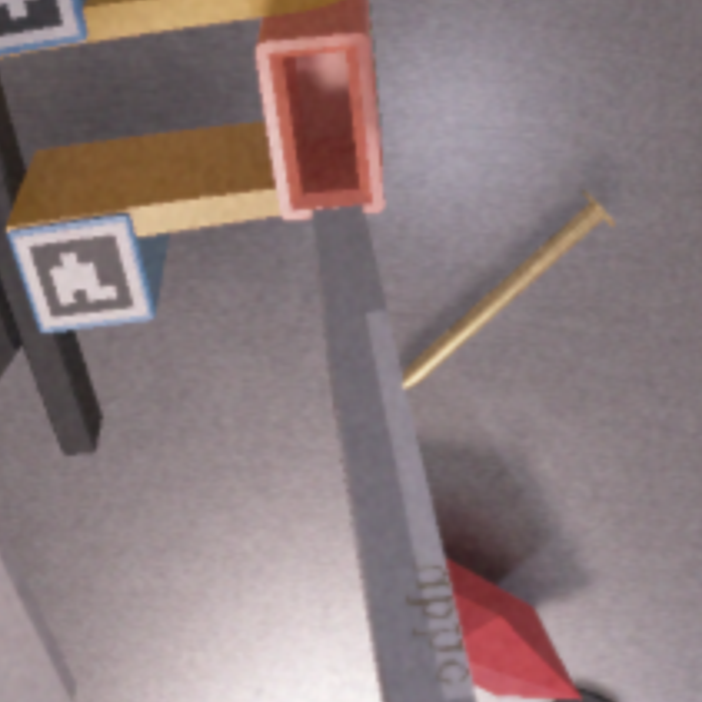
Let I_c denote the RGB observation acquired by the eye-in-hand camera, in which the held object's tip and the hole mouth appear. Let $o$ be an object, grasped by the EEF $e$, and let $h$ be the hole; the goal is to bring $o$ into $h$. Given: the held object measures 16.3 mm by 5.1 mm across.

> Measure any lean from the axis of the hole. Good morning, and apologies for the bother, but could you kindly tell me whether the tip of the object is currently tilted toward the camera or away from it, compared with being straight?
Away

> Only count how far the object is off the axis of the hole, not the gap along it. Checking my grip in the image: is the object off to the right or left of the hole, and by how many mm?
Right, 2.6 mm

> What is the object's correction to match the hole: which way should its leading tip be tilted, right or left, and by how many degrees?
Right, 6 degrees

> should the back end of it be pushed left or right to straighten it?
left

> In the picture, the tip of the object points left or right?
left

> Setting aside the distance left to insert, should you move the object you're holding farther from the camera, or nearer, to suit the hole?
Nearer

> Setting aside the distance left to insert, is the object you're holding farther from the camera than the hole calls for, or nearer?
Farther
